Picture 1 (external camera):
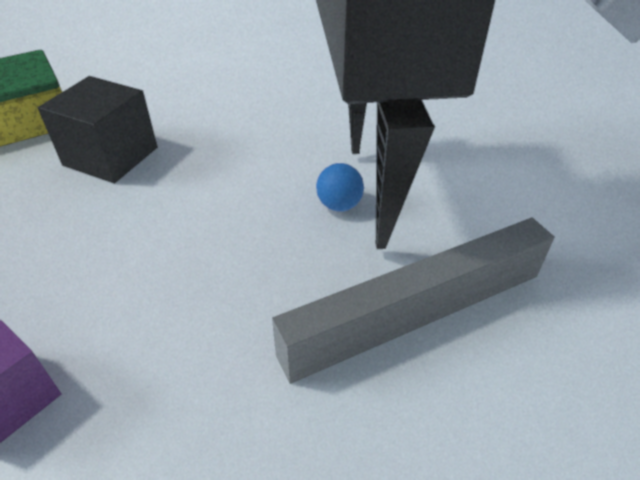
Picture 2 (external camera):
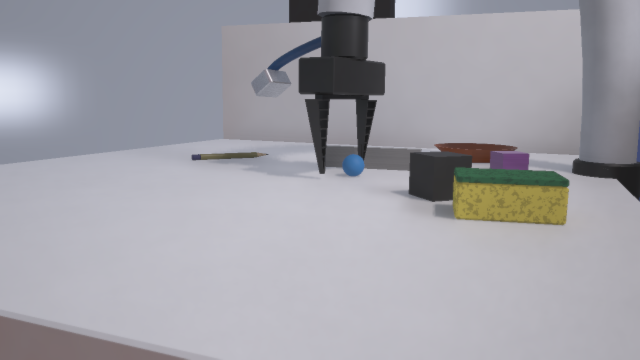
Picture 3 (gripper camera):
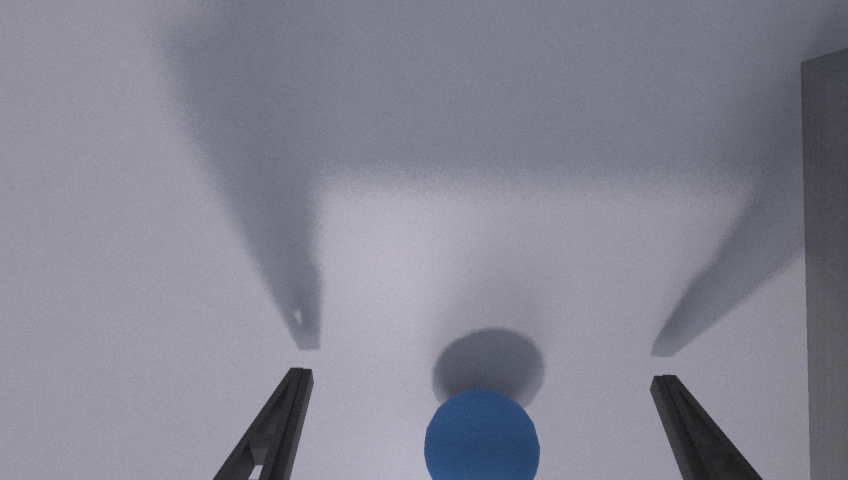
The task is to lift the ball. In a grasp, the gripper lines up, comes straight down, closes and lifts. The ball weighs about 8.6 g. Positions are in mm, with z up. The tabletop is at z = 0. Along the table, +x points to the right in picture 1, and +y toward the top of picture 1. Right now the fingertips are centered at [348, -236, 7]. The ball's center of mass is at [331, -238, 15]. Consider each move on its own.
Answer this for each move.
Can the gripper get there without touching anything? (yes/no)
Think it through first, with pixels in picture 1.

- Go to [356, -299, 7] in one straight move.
Path of the gripper's tip: [366, 194] to [387, 268]
Height above the table: 7 mm to 7 mm
After 30 mm, a finger hits the bar at [408, 264].
Answer: no

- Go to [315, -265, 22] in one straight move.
Path of the gripper's tip: [366, 194] to [314, 207]
Height above the table: 7 mm to 22 mm
Nothing is in the way.
Answer: yes
